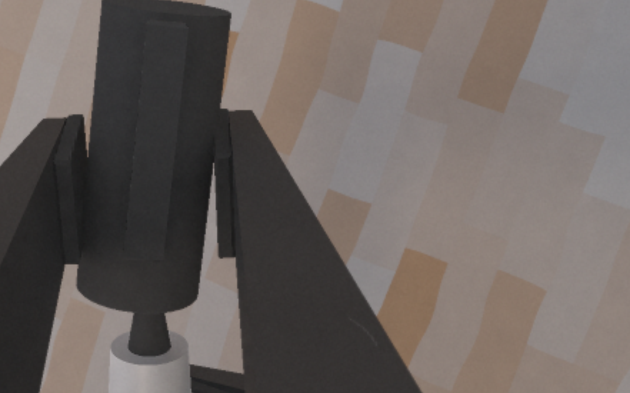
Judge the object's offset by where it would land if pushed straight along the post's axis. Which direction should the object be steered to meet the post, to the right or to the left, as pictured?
It should be steered to the right.
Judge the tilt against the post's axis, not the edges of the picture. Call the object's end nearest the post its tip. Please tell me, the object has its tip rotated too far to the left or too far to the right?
Too far to the left.
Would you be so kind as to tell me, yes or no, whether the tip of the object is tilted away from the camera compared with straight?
No
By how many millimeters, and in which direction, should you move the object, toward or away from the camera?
10.8 mm away from the camera
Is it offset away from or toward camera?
Toward
